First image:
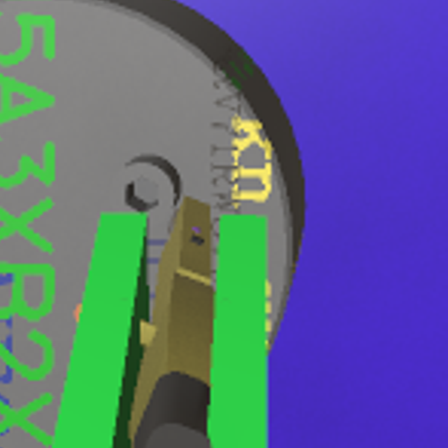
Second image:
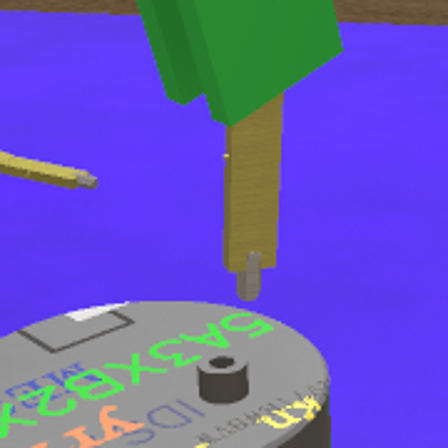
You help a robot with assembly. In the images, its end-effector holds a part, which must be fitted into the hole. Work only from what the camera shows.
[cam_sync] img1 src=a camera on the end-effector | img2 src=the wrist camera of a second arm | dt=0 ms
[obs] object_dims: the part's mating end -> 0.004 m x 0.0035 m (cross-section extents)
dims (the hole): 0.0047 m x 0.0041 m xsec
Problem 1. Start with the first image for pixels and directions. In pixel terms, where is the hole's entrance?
[142, 195]

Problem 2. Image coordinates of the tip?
[186, 220]

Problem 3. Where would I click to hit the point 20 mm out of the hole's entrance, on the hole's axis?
[111, 231]

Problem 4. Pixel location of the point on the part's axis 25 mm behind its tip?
[182, 277]

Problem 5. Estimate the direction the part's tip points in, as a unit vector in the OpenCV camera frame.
[-0.04, -0.07, 1.00]

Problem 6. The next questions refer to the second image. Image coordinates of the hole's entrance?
[221, 362]

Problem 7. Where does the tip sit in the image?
[248, 296]

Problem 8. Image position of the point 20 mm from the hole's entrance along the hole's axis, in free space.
[214, 250]

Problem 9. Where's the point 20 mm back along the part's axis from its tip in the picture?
[252, 180]

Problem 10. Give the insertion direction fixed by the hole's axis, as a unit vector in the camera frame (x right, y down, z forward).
[0.06, 0.91, 0.41]

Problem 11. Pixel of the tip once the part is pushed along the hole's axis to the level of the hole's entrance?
[252, 377]

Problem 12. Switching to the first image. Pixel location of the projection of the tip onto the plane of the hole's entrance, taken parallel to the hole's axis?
[202, 194]

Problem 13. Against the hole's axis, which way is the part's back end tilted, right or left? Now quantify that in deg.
7.4° right

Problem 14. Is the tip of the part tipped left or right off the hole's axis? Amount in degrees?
7.4° left

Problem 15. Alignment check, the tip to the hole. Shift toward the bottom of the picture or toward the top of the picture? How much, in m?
0.0002 m down

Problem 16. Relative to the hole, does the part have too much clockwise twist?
Yes.

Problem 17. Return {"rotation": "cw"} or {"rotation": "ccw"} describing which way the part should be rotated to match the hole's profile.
{"rotation": "ccw"}

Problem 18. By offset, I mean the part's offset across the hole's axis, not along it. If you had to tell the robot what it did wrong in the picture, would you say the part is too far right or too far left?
I'd say it's too far right.

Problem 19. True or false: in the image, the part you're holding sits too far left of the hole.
False
